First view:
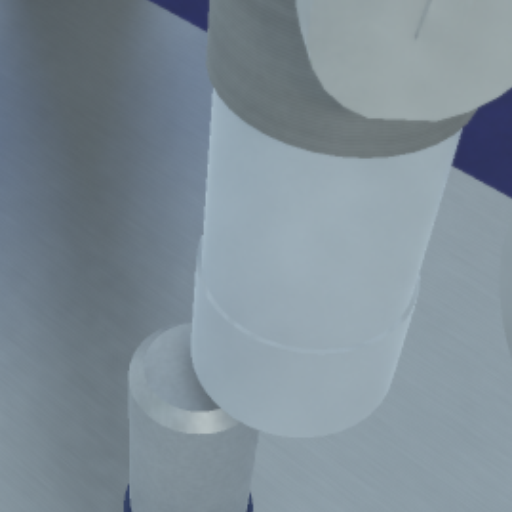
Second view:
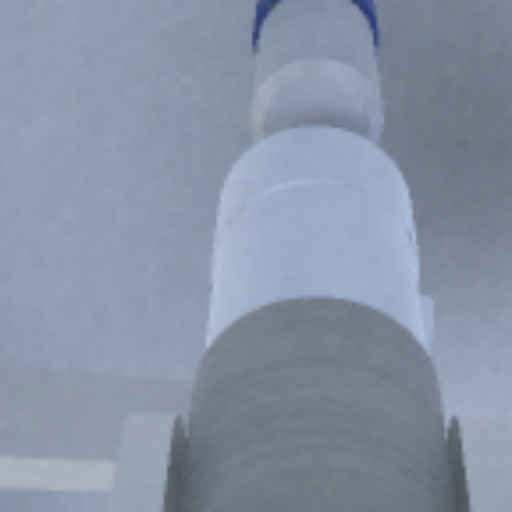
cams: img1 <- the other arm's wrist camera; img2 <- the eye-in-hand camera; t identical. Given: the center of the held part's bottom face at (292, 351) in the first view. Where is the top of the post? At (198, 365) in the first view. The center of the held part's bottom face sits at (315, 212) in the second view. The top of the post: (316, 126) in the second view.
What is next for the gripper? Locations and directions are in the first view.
Shift the held part 12.0 mm left and 2.8 mm to the near side. Then push it straight on.
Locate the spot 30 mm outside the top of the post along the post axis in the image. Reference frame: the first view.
(210, 202)
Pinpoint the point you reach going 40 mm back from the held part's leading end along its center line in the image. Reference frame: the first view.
(334, 115)
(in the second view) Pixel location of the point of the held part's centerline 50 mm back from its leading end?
(316, 423)
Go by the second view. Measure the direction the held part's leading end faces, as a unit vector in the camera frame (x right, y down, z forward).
[0.00, -0.62, 0.79]
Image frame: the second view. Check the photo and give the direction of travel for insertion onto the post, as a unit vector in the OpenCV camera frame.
[0.00, -0.62, 0.79]
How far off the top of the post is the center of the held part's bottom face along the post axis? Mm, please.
2.0 mm
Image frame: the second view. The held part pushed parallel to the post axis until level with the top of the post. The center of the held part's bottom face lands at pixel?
(315, 206)
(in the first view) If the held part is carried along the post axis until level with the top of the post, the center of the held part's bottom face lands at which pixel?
(290, 360)
